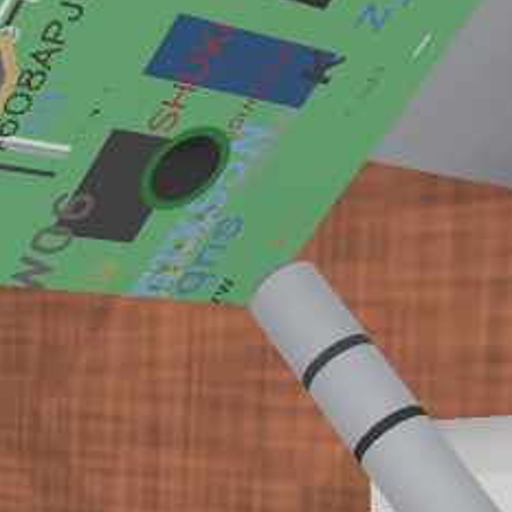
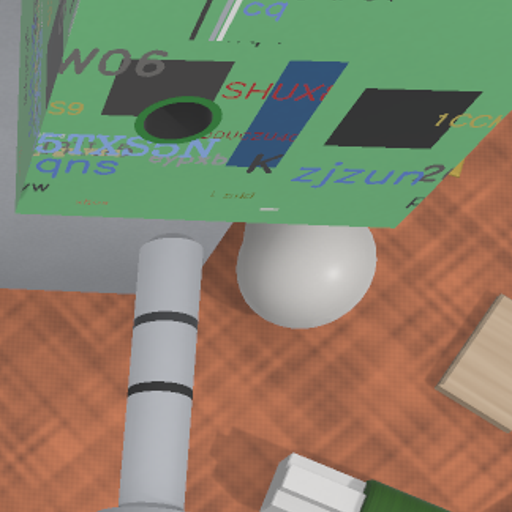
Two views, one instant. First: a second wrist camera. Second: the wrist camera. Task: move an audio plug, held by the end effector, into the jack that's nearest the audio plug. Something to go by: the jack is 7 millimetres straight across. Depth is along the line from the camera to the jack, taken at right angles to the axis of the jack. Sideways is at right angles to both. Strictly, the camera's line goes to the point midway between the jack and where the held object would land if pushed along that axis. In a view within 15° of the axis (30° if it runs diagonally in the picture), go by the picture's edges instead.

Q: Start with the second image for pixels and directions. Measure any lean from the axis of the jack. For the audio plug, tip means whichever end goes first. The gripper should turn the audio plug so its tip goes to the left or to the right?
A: So the tip goes to the left.

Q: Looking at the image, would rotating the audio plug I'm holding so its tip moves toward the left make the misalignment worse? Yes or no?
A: No

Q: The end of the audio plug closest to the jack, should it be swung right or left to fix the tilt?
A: It should be swung left.

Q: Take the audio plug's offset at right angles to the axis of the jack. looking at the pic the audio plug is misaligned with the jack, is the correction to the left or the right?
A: to the right

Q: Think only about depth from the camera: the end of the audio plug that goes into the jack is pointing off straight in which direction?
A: Toward the camera

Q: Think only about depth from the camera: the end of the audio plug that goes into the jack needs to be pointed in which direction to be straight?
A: Away from the camera

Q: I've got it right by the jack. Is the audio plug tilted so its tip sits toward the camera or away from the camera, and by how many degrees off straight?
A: Tip toward the camera, 2°

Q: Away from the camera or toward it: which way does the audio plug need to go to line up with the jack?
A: toward
